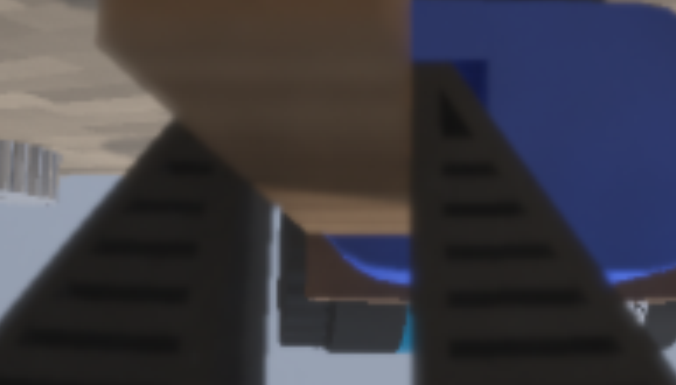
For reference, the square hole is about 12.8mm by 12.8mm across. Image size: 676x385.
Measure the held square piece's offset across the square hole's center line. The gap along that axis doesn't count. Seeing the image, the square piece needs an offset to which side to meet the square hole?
The right
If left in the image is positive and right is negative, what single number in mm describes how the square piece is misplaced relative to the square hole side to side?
+9.3 mm
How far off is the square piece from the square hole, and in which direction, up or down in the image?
9.6 mm down
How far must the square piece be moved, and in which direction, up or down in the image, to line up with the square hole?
9.6 mm up
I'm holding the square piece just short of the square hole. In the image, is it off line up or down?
down
